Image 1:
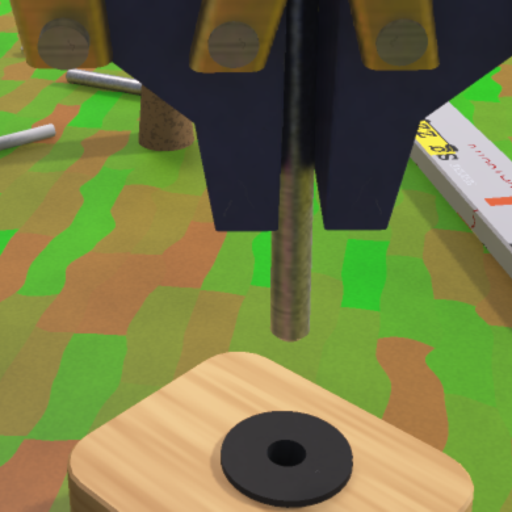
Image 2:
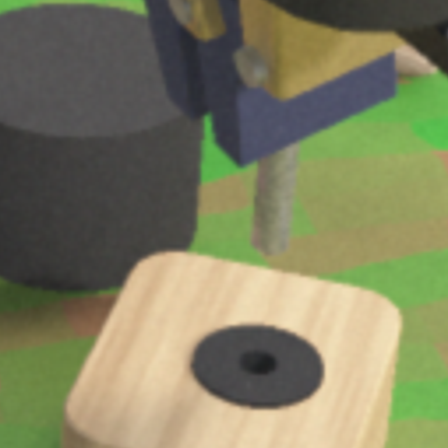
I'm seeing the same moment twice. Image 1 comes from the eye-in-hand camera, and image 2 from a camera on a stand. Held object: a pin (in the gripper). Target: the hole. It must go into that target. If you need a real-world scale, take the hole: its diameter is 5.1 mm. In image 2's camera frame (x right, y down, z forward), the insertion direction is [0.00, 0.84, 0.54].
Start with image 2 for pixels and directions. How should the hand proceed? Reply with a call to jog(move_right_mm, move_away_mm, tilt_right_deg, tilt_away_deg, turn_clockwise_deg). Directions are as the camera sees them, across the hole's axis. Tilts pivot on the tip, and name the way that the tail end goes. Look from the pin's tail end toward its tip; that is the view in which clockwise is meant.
jog(0.0, 0.0, 0, 0, 0)
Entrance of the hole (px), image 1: (286, 452)
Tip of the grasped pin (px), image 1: (289, 334)
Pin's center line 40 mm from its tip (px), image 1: (295, 19)
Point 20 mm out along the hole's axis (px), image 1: (289, 321)
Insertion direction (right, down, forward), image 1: [0.01, 0.93, 0.37]
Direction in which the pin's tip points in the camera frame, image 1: [0.02, 0.93, 0.37]
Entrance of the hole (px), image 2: (258, 362)
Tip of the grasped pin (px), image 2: (269, 248)
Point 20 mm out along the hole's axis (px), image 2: (270, 236)
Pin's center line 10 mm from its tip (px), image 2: (275, 182)
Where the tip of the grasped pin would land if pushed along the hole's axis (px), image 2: (258, 362)
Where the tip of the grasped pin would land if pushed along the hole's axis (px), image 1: (286, 452)
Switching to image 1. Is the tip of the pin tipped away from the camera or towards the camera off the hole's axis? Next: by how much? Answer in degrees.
0°
